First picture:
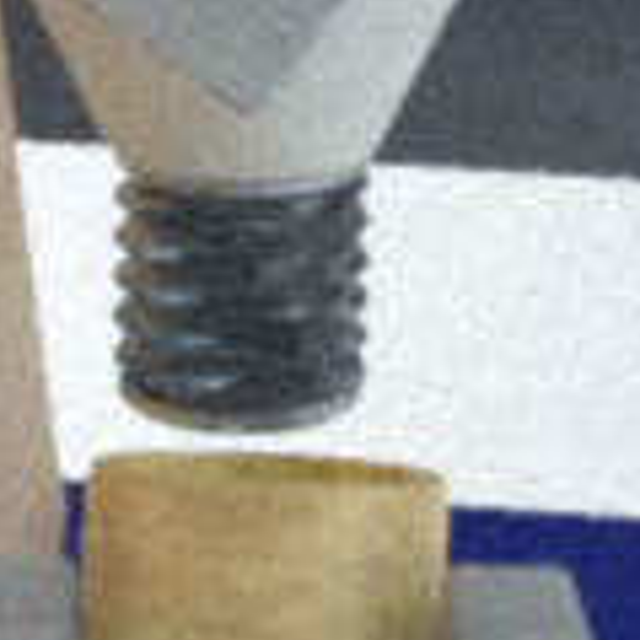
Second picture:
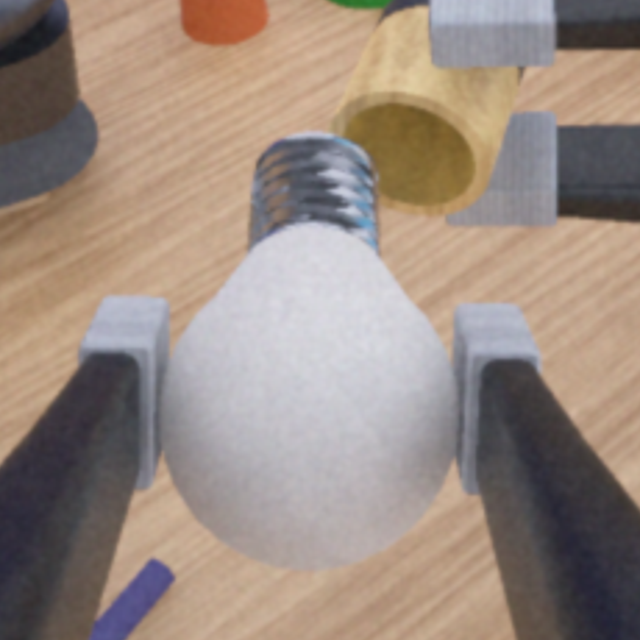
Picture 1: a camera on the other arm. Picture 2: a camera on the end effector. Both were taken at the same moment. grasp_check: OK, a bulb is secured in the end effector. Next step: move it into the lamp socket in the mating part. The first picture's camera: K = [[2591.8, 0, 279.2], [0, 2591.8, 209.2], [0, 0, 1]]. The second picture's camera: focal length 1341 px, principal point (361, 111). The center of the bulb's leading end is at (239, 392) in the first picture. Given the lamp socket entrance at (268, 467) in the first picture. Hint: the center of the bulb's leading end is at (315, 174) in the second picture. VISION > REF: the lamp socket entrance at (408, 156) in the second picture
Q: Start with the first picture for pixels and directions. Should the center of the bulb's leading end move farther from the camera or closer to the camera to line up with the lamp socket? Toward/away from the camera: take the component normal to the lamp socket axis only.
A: Closer
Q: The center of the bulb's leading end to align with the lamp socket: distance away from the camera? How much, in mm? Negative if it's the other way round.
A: -12
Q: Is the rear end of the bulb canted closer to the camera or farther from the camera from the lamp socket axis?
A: Closer
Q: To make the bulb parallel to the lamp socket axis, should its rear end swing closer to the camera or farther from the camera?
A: Farther
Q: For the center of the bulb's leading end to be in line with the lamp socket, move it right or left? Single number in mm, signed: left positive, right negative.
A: -2
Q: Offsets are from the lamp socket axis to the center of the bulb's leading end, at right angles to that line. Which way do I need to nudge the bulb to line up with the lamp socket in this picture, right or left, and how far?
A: Right, 2 mm
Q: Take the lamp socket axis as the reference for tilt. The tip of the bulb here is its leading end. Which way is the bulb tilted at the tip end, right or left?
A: Right
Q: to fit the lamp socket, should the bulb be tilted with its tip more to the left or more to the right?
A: left
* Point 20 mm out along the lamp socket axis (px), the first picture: (285, 141)
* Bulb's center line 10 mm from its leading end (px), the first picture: (240, 248)
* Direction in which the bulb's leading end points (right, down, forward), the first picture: [-0.01, 0.96, 0.29]
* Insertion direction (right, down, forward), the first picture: [-0.05, 1.00, 0.00]
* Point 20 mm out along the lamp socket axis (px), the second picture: (364, 267)
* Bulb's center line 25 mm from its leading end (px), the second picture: (311, 325)
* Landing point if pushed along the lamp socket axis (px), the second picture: (324, 155)
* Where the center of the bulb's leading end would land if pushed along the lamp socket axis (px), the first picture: (236, 447)
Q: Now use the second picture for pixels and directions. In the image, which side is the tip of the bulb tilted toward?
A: Left
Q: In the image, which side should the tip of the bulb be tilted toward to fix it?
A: Right
